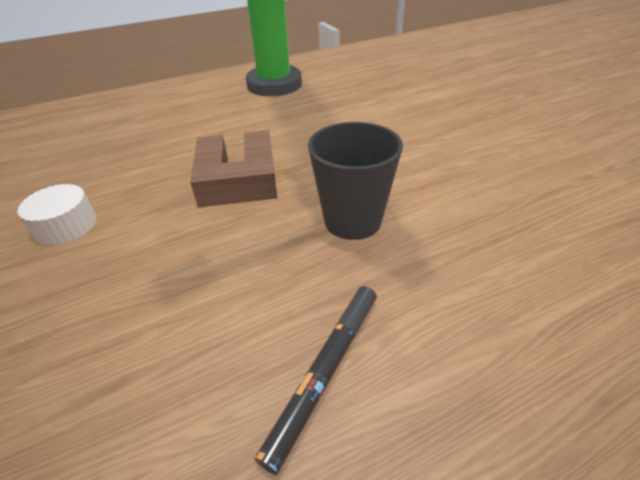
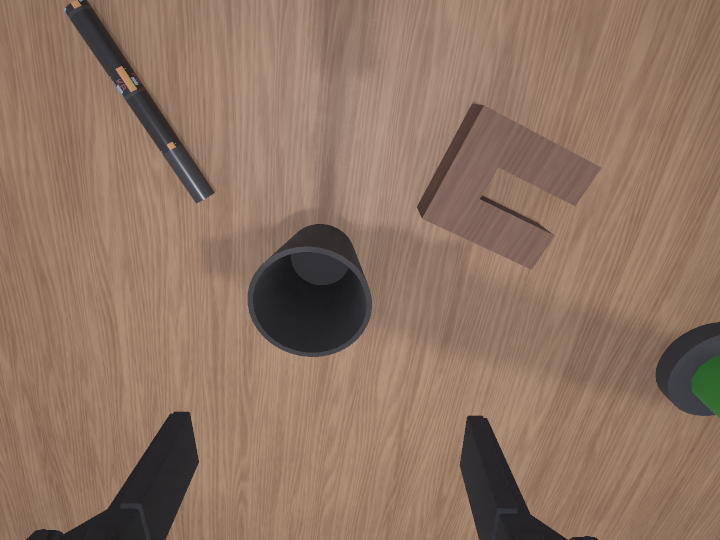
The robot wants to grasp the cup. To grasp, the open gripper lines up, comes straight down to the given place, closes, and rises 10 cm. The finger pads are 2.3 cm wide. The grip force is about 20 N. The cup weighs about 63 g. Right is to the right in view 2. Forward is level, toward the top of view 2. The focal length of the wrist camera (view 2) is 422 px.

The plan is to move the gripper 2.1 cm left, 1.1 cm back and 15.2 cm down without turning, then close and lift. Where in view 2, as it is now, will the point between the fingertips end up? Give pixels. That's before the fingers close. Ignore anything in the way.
(315, 289)

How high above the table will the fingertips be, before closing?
4.8 cm

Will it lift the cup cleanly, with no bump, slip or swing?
Yes

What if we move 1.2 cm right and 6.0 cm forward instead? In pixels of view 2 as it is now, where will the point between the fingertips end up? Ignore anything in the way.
(360, 299)

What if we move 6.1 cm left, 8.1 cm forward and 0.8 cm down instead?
(135, 229)
